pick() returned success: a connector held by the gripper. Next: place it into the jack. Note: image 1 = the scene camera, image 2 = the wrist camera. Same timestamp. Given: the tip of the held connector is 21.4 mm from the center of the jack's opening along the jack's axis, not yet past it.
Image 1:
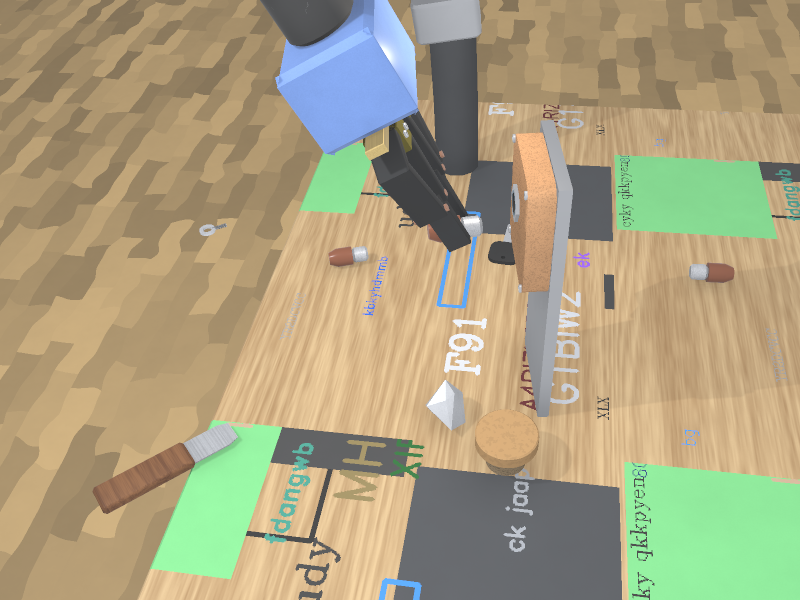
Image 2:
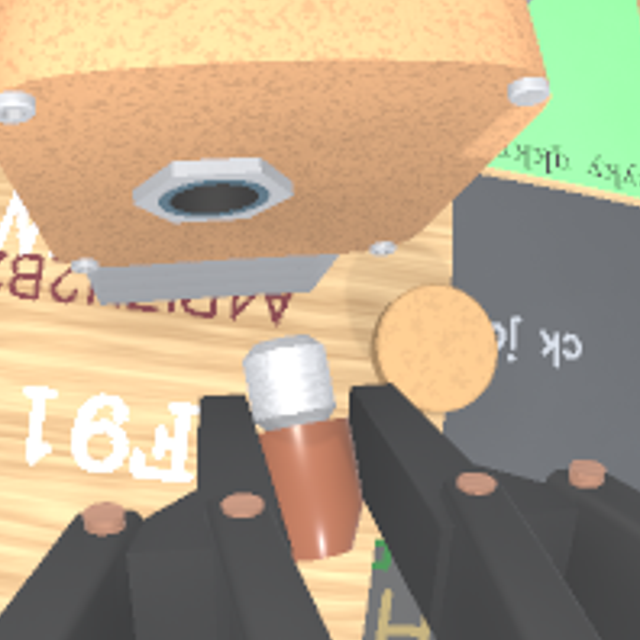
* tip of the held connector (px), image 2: [281, 341]
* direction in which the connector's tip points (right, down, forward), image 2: [-0.17, -0.98, 0.14]
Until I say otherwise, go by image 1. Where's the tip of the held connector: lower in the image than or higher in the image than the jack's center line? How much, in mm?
lower, 13.4 mm
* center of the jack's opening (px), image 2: [214, 199]
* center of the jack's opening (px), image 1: [513, 203]
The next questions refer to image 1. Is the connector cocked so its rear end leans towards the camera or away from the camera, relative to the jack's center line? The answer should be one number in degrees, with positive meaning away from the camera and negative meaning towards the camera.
-5
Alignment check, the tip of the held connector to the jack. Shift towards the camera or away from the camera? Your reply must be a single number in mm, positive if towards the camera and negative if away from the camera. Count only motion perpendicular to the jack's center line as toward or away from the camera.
-1.9
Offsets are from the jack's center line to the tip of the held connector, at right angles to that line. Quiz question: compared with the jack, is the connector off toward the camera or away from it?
Toward it
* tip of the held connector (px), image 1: [481, 225]
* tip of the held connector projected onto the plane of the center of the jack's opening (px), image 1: [514, 224]
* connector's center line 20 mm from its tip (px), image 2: [303, 464]
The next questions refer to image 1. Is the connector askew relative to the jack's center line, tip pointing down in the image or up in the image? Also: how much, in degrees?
up, 3 deg
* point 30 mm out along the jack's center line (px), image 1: [467, 205]
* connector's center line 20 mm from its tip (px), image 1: [450, 228]
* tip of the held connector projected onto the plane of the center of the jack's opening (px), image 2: [268, 215]
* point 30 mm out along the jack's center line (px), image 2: [230, 393]
